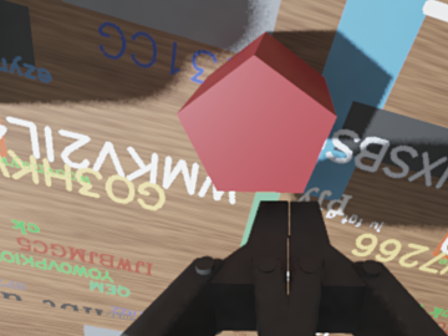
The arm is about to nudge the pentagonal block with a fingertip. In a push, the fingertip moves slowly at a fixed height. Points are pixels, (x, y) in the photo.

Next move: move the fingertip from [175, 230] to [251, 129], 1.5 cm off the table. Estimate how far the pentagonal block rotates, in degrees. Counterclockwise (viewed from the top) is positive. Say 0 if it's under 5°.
0
